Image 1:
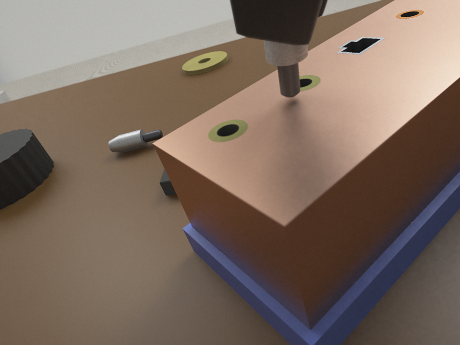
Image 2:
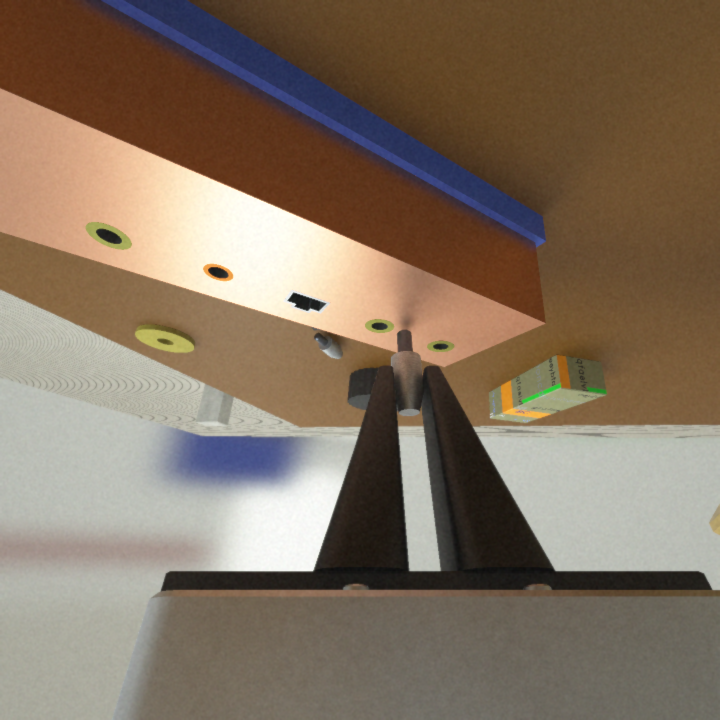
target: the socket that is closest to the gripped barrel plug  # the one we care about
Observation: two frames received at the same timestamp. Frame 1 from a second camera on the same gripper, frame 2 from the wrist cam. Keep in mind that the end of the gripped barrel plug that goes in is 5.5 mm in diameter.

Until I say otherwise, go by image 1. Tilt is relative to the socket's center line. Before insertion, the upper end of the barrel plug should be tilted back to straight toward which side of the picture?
Left
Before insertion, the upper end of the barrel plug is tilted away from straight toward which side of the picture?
Right
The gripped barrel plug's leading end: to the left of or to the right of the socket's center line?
left
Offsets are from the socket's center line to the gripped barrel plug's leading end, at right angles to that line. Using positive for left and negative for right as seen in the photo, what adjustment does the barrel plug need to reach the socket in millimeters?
-4 mm
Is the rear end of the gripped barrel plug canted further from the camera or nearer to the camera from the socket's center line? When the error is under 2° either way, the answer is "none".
nearer
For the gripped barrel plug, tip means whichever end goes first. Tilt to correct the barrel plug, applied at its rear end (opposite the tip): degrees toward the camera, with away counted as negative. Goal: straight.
-6°
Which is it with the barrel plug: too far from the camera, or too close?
Too close to the camera, 8 mm.
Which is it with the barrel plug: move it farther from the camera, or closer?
Move it farther from the camera, 8 mm.
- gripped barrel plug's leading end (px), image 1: [290, 93]
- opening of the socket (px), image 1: [301, 83]
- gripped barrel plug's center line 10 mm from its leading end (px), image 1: [287, 59]
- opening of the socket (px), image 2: [379, 326]
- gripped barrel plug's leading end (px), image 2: [404, 332]
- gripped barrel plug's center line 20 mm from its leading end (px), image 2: [407, 381]
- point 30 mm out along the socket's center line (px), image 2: [374, 404]
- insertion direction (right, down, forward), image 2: [0.08, -0.92, 0.38]
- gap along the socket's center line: 1 mm
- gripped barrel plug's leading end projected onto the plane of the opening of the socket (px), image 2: [404, 328]
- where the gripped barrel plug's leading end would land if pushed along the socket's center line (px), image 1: [291, 98]
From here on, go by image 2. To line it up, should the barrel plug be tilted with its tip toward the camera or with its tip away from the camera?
Tilt it 5° with its tip toward the camera.
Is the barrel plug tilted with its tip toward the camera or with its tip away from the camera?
It's tilted 5° with its tip away from the camera.
